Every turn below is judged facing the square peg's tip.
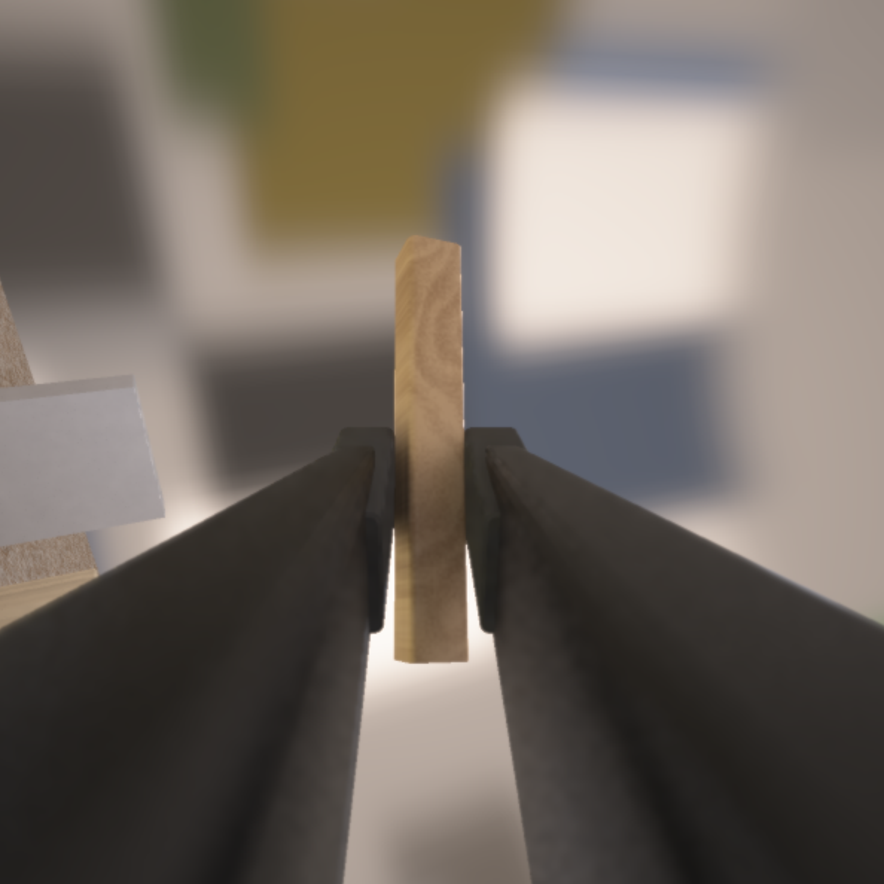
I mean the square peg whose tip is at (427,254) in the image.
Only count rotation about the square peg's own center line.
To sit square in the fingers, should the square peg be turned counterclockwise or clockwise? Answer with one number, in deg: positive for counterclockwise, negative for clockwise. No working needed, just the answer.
-20
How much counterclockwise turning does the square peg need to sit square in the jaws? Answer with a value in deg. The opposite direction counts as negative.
-20
